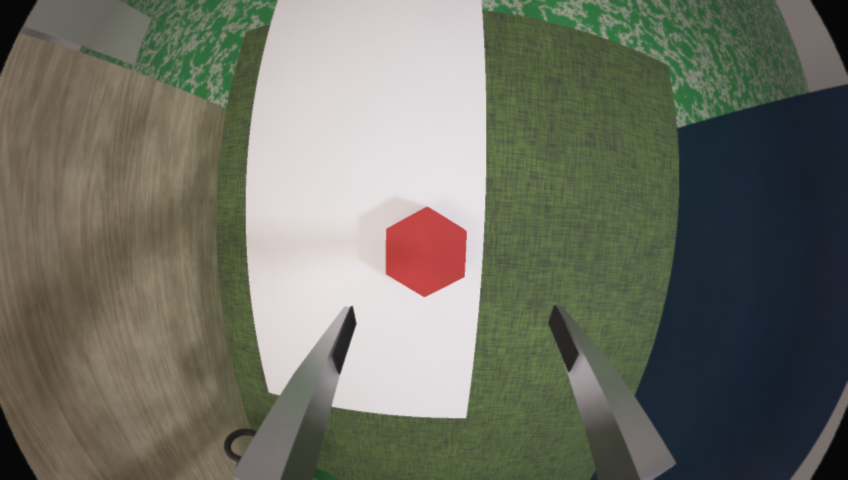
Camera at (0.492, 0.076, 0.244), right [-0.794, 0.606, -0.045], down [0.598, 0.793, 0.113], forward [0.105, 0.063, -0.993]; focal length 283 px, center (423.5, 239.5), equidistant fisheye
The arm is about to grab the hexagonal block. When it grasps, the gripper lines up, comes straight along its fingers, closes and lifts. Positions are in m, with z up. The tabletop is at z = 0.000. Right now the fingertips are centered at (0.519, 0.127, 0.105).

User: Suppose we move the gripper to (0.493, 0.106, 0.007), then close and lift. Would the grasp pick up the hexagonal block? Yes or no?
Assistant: No

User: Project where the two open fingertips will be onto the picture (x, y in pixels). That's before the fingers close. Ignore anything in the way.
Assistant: (395, 236) and (519, 237)

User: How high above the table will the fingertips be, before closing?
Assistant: 0.007 m
